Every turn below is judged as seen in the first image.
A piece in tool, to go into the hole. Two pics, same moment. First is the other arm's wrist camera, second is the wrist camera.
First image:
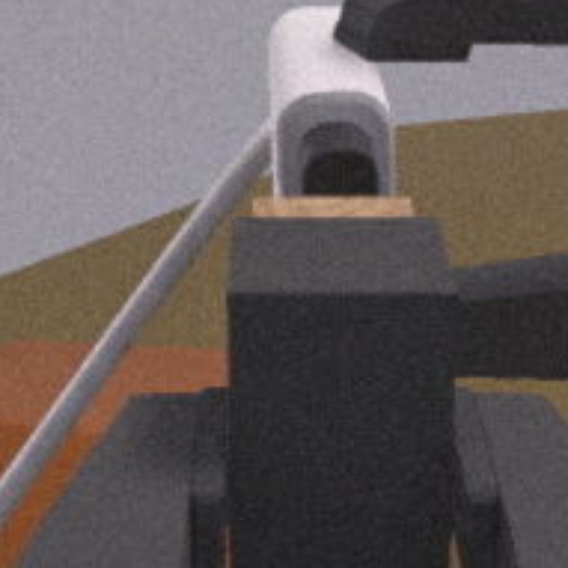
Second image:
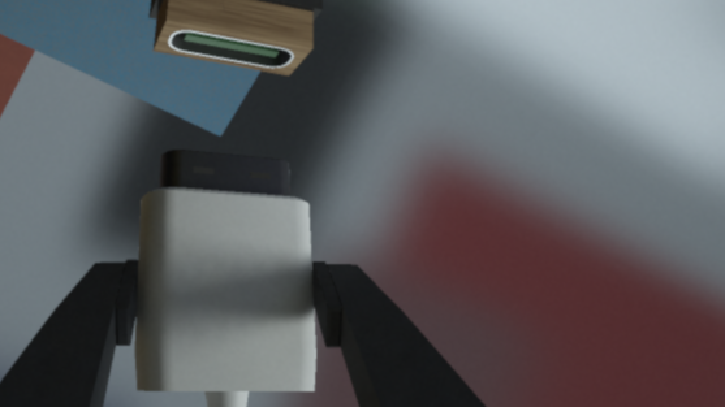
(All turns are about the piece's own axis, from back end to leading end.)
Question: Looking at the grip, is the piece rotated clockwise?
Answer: No
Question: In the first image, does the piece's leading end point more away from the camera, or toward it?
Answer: Toward
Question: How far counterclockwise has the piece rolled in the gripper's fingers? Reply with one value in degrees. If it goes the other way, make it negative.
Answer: +17
